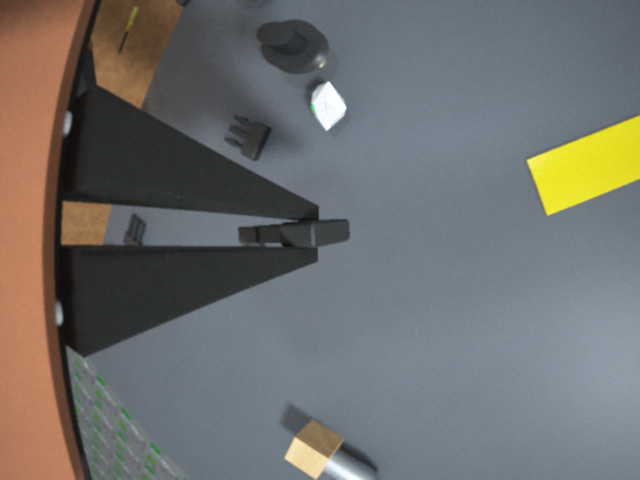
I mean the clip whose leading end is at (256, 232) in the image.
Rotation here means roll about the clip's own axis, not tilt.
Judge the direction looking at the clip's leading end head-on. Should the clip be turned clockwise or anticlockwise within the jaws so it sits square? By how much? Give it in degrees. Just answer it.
anticlockwise, 6 degrees

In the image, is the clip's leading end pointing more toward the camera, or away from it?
away
